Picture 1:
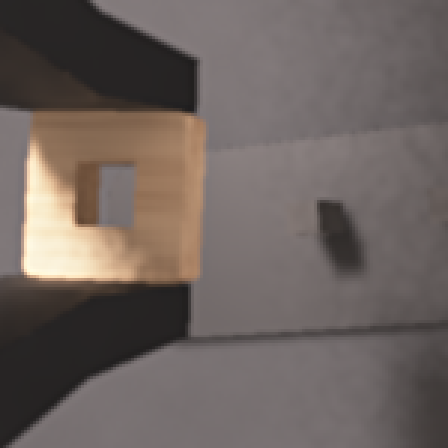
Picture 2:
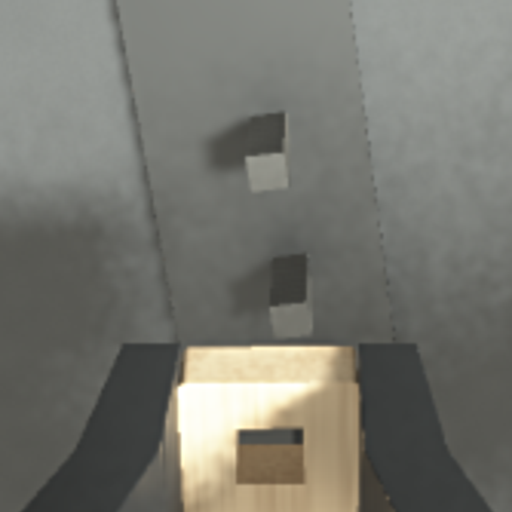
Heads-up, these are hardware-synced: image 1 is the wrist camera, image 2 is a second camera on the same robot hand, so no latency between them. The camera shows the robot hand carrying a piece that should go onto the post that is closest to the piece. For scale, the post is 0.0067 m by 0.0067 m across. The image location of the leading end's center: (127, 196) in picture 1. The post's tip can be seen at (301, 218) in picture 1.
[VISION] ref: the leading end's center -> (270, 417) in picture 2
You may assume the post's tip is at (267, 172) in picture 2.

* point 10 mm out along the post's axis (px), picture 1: (285, 217)
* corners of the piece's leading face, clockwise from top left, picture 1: (57, 115), (206, 118), (200, 280), (50, 272)
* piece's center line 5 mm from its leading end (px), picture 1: (112, 195)
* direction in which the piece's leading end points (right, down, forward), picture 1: [0.23, 0.03, 0.97]
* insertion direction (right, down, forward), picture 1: [0.30, 0.02, 0.95]
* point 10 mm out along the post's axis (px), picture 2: (265, 196)
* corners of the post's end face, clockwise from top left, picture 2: (245, 157), (283, 152), (288, 187), (251, 192)
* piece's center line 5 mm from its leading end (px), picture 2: (270, 442)
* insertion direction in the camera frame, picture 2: [-0.01, -0.31, 0.95]
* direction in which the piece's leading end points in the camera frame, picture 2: [-0.02, -0.39, 0.92]
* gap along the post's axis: 76.7 mm
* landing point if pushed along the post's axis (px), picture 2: (282, 172)
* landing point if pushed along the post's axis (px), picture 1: (302, 205)
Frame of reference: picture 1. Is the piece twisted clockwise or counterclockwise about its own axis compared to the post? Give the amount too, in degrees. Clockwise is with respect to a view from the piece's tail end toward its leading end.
clockwise, 7°
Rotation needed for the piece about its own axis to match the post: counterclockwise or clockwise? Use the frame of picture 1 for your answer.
counterclockwise
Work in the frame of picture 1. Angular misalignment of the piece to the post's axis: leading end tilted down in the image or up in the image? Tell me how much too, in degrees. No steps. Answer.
down, 1°
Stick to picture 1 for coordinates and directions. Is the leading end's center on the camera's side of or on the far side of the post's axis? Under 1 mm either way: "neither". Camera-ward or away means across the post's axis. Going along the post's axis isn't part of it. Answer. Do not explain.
neither
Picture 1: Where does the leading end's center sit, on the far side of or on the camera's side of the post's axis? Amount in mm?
camera's side, 0.1 mm
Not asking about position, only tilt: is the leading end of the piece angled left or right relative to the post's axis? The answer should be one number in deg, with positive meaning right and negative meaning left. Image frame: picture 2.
-1
